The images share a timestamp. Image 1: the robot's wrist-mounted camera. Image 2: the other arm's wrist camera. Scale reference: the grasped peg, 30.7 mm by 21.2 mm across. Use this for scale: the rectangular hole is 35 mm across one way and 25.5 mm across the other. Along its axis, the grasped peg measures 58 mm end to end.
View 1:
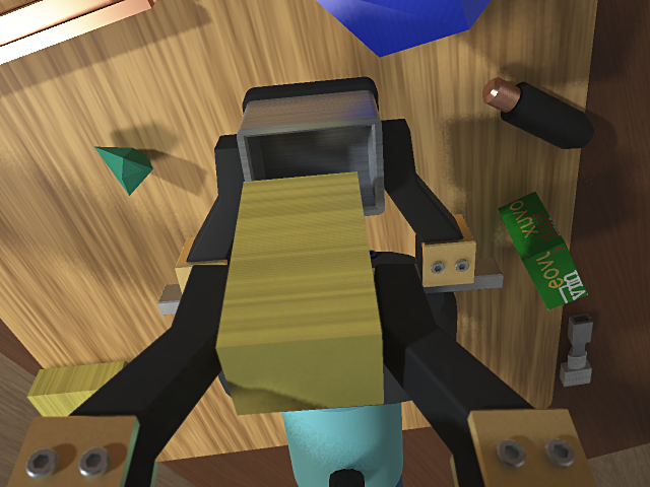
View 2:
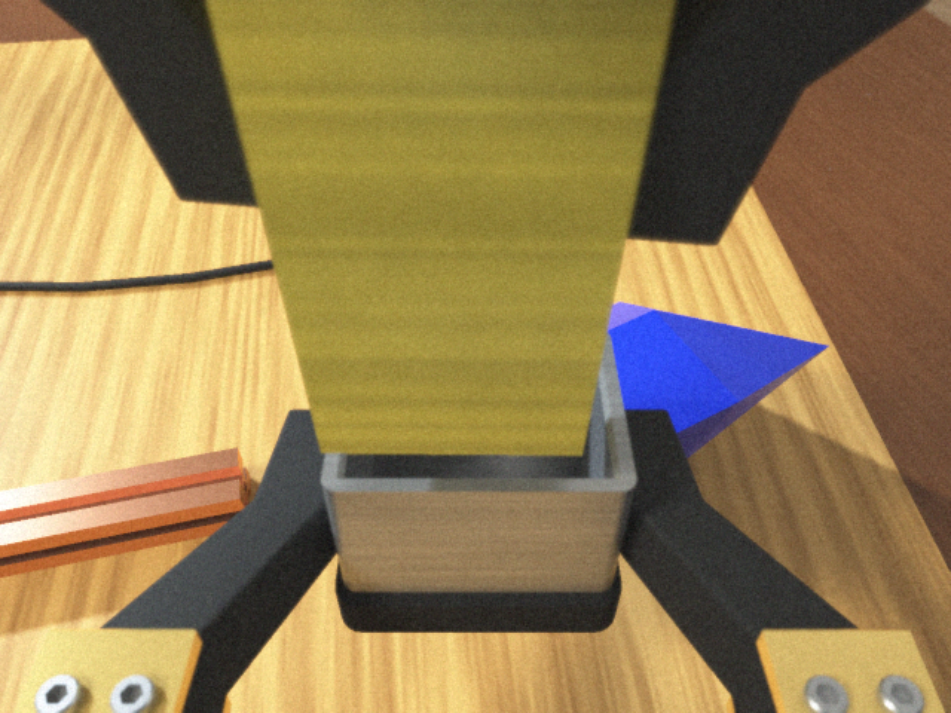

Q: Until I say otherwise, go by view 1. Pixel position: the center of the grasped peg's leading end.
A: (304, 209)
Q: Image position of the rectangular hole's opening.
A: (313, 174)
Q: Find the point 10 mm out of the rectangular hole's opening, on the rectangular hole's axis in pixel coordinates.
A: (313, 189)
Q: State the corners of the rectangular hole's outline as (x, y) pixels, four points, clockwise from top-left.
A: (246, 138), (371, 126), (375, 207), (260, 217)
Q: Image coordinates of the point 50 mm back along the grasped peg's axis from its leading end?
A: (304, 345)
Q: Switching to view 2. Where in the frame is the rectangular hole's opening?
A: (478, 401)
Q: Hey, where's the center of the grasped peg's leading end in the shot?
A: (453, 383)
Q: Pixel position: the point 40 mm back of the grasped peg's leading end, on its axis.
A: (448, 100)
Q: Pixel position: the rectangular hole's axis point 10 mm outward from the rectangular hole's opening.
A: (478, 349)
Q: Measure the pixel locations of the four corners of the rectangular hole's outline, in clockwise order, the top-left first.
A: (363, 339), (593, 339), (614, 474), (342, 474)
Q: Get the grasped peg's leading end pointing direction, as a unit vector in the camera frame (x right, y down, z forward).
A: [-0.01, 0.64, 0.76]
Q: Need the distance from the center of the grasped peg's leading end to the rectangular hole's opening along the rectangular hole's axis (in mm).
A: 9.8 mm
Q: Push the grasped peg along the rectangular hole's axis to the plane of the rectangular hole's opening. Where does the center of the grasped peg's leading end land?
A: (455, 433)
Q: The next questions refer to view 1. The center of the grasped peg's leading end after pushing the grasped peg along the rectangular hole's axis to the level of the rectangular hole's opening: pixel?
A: (305, 193)
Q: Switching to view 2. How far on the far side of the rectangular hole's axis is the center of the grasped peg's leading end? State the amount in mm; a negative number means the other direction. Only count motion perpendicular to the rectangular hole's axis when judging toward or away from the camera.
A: -5.9
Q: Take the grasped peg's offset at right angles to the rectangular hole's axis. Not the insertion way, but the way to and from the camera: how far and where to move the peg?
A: 5.9 mm farther from the camera
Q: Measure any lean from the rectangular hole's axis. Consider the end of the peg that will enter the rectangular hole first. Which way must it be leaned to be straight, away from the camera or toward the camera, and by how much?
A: Toward the camera, 6°
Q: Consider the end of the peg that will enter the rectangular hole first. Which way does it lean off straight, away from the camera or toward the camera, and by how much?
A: Away from the camera, 6°
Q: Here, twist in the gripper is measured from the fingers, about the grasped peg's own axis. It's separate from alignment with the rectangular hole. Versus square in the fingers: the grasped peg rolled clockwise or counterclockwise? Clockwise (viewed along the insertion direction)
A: Counterclockwise
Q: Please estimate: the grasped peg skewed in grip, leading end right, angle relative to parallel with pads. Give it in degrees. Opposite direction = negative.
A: 0
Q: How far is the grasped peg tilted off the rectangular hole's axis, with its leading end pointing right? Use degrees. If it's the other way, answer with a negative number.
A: 0
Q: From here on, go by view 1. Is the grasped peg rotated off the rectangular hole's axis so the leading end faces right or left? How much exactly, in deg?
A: Left, 1°
